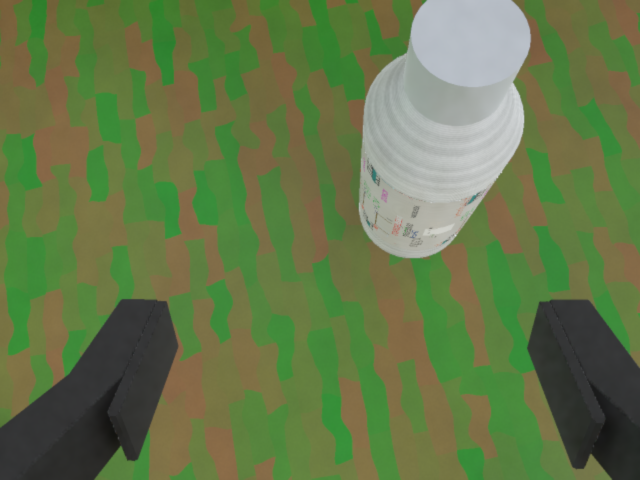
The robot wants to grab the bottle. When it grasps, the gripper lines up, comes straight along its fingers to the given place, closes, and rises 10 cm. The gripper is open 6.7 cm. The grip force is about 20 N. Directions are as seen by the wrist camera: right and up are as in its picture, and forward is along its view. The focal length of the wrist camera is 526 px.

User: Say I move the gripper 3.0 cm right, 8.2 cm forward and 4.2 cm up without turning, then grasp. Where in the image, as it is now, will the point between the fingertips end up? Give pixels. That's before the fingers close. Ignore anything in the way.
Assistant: (423, 161)

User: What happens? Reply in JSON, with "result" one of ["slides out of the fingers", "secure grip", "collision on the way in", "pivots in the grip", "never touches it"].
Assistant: {"result": "secure grip"}

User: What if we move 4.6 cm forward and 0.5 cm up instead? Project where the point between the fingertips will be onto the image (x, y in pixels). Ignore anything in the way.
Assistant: (340, 277)

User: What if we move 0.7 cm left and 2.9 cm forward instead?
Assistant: (314, 305)

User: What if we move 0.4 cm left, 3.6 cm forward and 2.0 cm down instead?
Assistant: (324, 378)
